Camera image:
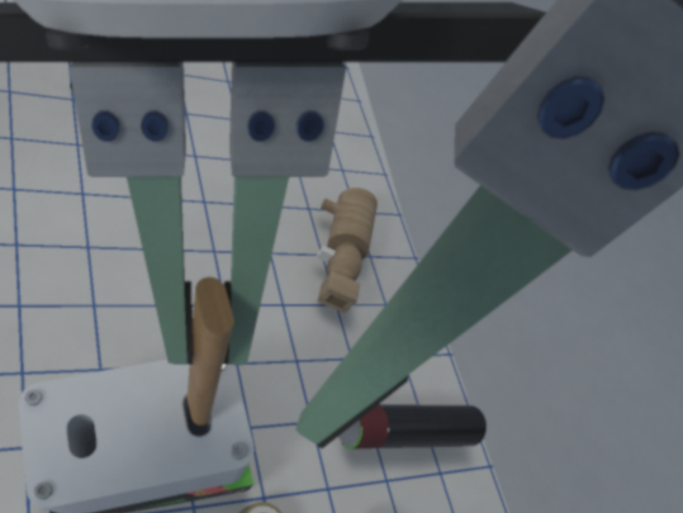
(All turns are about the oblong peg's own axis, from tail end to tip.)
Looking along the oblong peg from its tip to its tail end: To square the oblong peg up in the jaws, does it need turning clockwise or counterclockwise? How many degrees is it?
counterclockwise, 13°
